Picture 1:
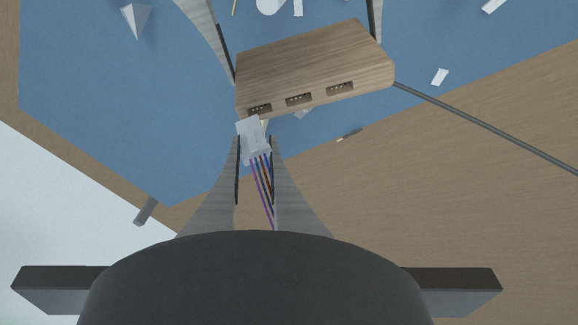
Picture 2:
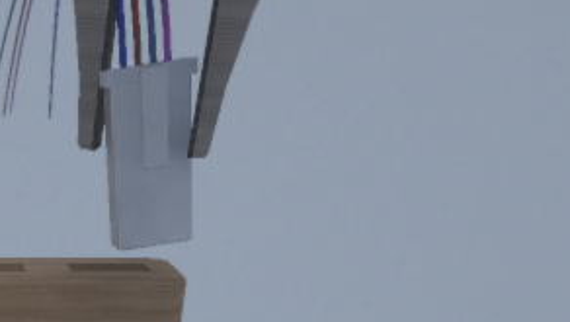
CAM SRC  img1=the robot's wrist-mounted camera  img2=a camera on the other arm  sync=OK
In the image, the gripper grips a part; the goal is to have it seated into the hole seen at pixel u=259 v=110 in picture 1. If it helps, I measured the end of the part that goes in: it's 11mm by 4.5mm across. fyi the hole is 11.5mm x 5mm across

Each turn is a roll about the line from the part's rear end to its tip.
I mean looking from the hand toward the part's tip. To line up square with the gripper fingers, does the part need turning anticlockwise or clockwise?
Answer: Clockwise
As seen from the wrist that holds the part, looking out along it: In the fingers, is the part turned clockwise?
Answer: No
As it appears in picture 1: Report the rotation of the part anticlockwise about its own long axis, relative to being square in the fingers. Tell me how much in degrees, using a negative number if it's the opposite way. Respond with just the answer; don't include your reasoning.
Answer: 20
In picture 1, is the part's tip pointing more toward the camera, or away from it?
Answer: Away
